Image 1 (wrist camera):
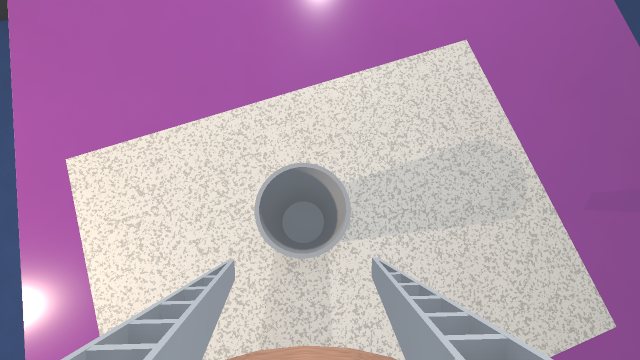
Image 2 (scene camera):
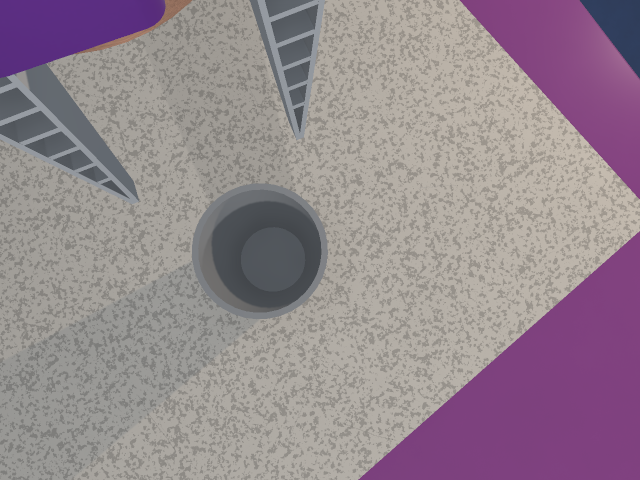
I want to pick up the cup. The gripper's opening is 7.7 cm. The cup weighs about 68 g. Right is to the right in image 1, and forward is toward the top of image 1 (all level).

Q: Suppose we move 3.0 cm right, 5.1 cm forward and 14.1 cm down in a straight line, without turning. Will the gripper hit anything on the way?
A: Yes.
